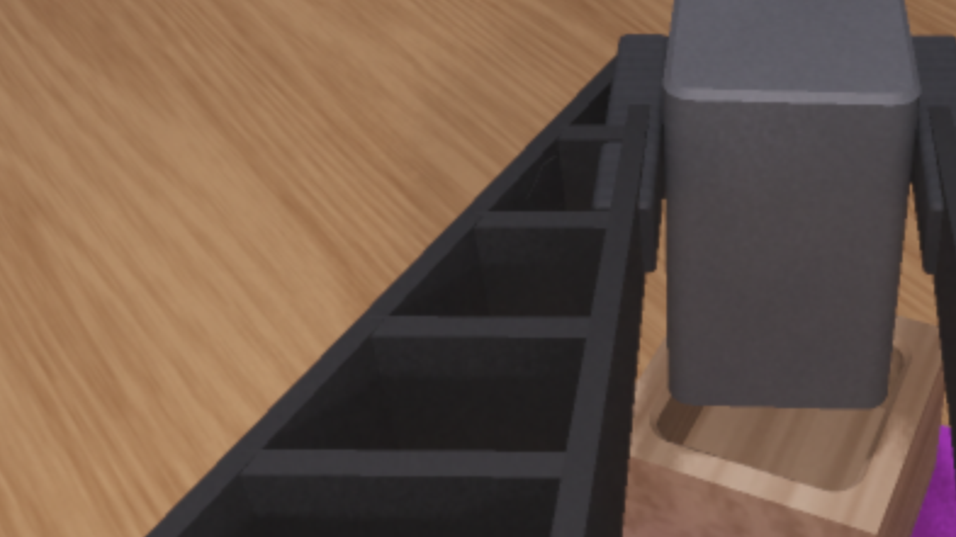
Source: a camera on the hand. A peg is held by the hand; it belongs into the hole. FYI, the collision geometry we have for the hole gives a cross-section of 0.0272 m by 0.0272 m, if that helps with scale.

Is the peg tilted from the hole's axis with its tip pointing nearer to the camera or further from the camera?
nearer
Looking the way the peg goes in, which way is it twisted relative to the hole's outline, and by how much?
Counterclockwise, 20.4°
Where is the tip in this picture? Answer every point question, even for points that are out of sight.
[777, 337]
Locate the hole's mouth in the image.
[783, 385]
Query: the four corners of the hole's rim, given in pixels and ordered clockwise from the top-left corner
[727, 294], [910, 343], [850, 492], [648, 429]
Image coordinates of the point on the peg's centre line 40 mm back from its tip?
[789, 71]
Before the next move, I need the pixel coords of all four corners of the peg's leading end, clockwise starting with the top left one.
[684, 272], [868, 277], [881, 410], [673, 404]
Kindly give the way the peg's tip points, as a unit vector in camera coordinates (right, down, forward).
[-0.02, 0.83, 0.55]
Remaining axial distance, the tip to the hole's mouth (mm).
8.6 mm
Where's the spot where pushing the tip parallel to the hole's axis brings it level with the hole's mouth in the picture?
[776, 383]
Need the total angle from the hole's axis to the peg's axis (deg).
2.9°
